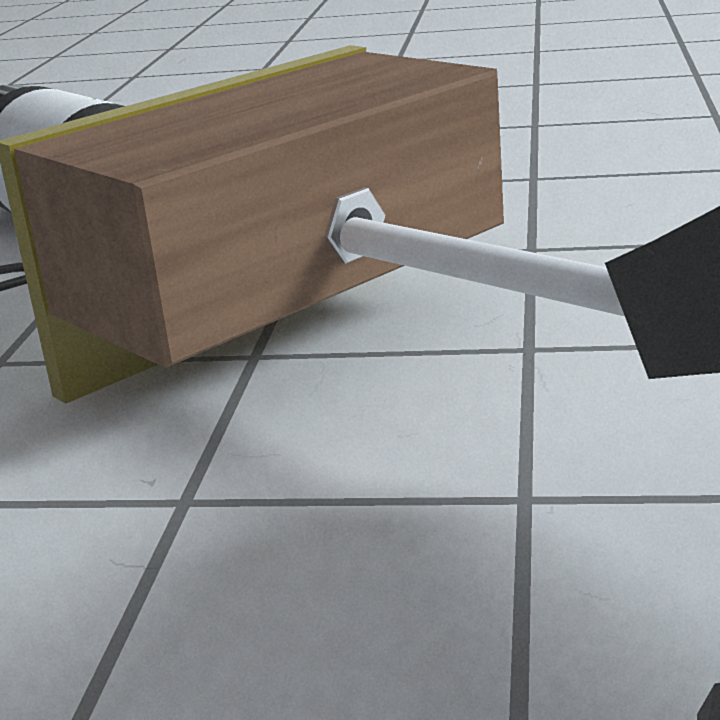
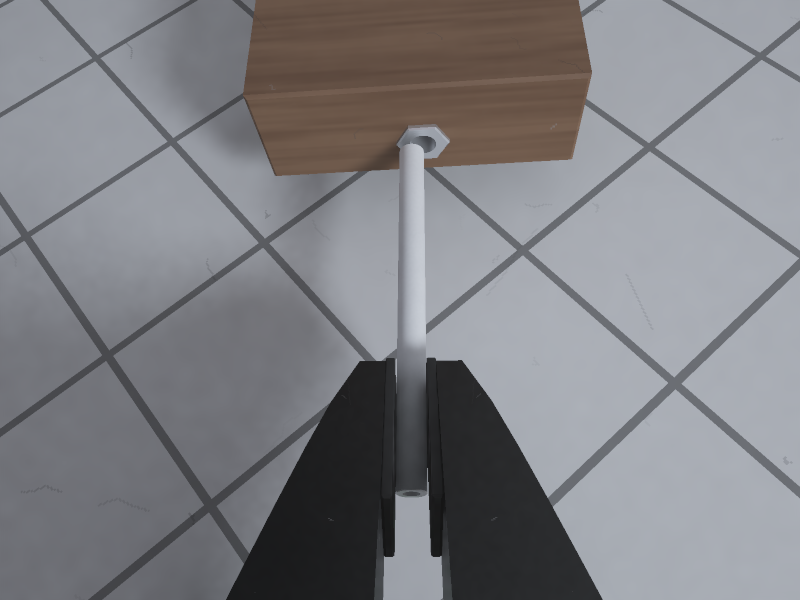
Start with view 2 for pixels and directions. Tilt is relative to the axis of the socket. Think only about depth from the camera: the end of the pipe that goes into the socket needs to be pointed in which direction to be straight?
Toward the camera

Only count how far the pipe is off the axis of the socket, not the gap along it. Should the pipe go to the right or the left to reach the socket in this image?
The right

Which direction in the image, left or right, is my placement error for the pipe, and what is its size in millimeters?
Left, 3.2 mm
